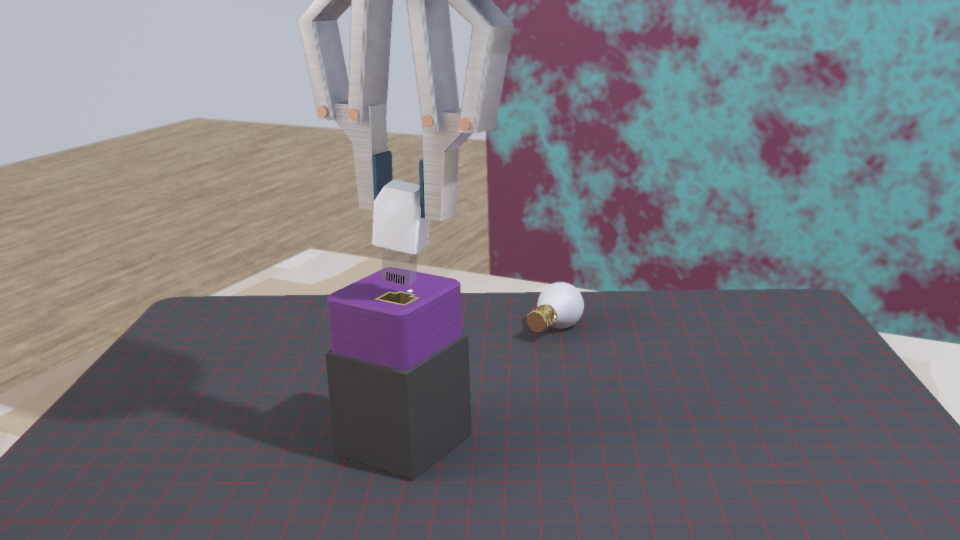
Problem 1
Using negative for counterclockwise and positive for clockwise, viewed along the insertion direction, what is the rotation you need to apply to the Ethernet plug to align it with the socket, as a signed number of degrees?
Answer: +12°

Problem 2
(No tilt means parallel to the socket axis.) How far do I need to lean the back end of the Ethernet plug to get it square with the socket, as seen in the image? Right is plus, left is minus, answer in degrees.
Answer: -6°

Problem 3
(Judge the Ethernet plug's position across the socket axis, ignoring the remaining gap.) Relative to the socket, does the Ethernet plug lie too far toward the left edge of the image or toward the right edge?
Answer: It lies too far toward the right edge.

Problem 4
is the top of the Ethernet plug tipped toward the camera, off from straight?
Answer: yes

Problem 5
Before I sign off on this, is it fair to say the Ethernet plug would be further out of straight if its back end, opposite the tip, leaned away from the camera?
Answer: No

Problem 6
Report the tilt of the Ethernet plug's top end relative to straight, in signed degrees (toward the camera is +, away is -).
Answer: +7°
